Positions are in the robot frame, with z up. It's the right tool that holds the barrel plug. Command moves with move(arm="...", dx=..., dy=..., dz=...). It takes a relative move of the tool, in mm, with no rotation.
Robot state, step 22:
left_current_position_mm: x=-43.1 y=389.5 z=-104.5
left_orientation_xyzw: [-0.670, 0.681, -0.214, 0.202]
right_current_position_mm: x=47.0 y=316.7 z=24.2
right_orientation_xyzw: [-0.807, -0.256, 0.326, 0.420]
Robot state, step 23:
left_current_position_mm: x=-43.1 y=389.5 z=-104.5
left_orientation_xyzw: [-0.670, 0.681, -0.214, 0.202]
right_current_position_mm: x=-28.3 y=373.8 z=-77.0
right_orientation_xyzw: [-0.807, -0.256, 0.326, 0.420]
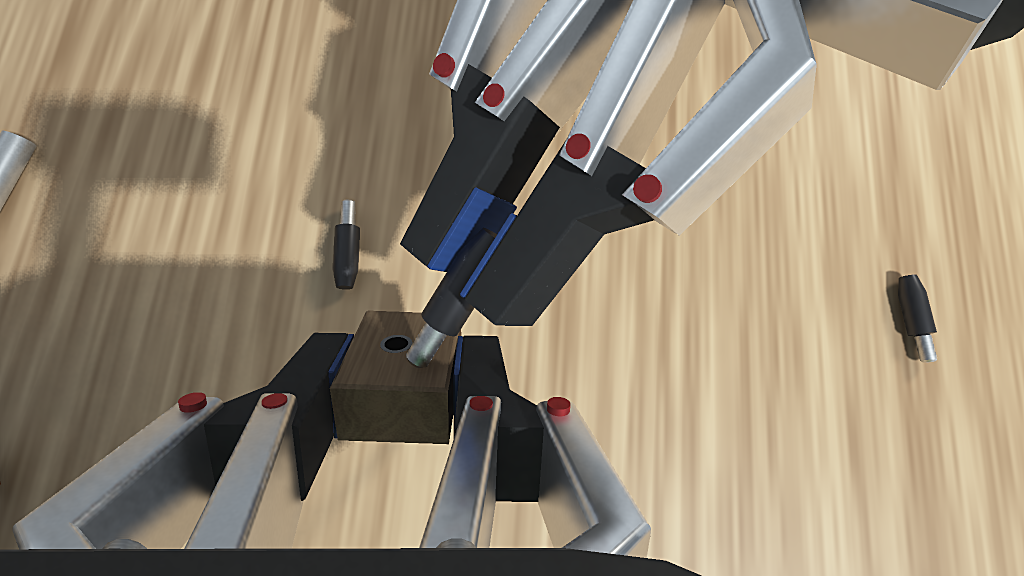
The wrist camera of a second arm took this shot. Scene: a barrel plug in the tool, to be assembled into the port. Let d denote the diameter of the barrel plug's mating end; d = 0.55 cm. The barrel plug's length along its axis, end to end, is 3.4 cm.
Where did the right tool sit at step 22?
x=47.0 y=316.7 z=24.2

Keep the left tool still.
move(arm="left", dx=0.0, dy=0.0, dz=0.0)
